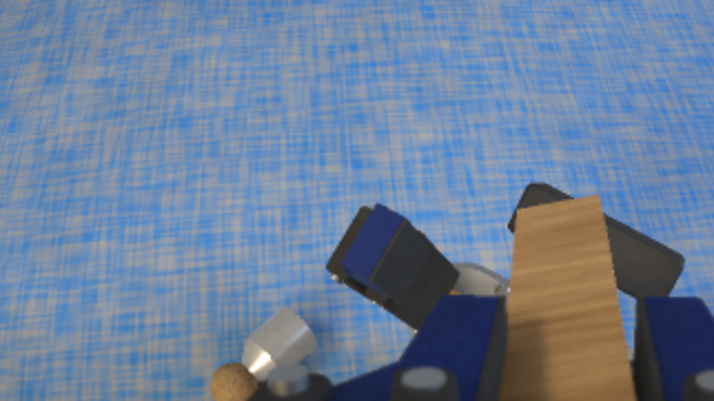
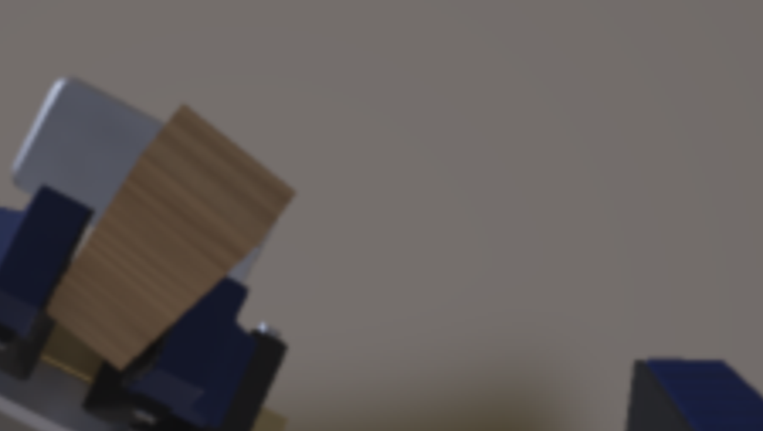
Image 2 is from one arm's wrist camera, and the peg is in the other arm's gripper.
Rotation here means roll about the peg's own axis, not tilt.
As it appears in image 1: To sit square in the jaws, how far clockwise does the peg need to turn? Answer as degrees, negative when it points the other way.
11
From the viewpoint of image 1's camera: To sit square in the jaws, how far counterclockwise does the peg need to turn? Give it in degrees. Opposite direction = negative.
-11
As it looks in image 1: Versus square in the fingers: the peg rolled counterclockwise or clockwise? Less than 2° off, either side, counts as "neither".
Counterclockwise
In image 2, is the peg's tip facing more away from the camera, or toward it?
Toward
